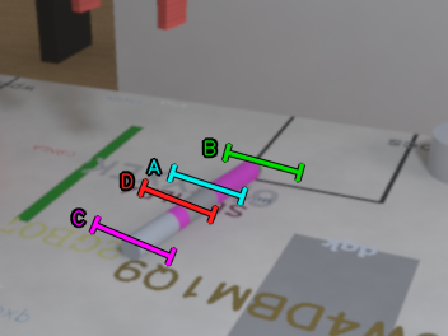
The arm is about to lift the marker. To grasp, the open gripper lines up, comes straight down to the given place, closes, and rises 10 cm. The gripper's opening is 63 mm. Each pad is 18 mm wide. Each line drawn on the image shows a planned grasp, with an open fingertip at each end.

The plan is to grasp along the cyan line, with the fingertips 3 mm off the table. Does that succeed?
Yes.
